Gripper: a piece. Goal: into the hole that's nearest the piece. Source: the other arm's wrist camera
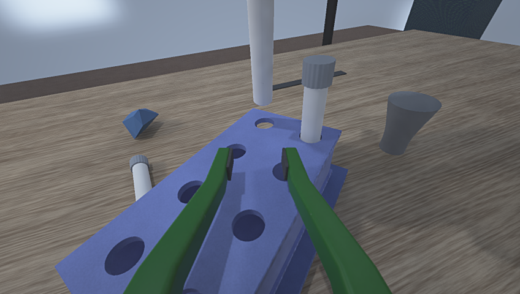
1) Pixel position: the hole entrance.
(264, 123)
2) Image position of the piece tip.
(262, 100)
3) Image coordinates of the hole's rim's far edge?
(264, 117)
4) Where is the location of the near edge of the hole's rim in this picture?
(264, 128)
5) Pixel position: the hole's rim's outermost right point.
(274, 122)
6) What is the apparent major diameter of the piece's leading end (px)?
17
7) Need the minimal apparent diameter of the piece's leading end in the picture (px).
10
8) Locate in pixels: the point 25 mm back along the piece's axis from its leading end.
(262, 68)
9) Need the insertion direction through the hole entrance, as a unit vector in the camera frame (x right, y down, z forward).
[0.07, 0.77, 0.64]
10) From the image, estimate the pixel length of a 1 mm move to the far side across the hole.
0.7
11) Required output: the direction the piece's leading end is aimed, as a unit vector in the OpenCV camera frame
[0.03, 0.66, 0.75]
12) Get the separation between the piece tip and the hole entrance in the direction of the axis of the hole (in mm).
19.7
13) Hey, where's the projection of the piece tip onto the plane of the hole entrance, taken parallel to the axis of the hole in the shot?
(264, 122)
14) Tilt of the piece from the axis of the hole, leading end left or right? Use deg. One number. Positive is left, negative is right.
2
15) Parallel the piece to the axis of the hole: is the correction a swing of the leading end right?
Yes
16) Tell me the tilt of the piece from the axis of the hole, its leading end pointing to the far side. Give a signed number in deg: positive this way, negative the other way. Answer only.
9
